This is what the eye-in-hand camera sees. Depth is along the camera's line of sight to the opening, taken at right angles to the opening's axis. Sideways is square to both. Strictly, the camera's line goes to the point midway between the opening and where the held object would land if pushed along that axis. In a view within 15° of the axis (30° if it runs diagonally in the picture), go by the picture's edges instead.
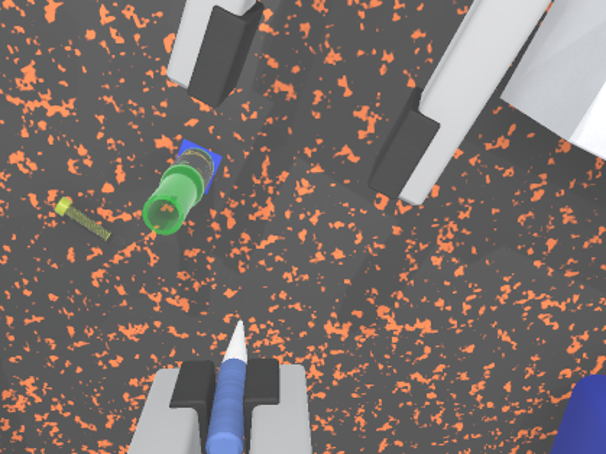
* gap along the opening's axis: 7.3 mm
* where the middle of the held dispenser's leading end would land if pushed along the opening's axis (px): (241, 314)
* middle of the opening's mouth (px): (163, 215)
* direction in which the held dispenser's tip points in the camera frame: [-0.04, -0.41, 0.91]
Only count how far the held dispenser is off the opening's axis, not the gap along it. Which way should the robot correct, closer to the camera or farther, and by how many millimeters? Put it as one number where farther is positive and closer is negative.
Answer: -23.0 mm
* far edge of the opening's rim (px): (158, 229)
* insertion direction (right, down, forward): [-0.04, -0.40, 0.91]
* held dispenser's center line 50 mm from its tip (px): (230, 397)
